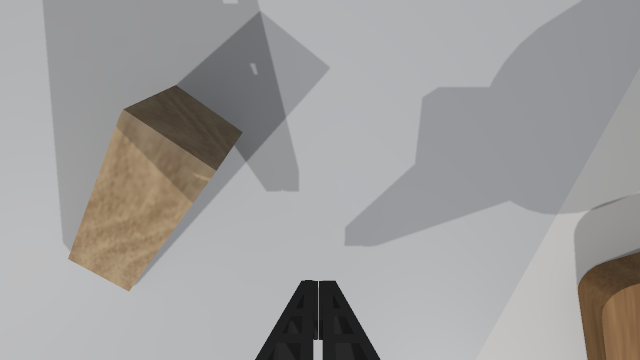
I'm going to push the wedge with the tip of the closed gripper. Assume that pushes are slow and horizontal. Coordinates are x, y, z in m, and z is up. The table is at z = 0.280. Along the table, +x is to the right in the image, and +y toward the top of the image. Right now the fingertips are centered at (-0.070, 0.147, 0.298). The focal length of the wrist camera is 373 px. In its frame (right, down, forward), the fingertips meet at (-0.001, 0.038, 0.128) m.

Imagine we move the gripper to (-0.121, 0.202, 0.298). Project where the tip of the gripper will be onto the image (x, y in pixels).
(135, 134)

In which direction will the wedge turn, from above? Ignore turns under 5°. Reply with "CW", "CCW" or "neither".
CCW

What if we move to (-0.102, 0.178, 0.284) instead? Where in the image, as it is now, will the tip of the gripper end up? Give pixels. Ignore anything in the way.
(225, 190)

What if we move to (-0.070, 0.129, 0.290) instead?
(318, 314)
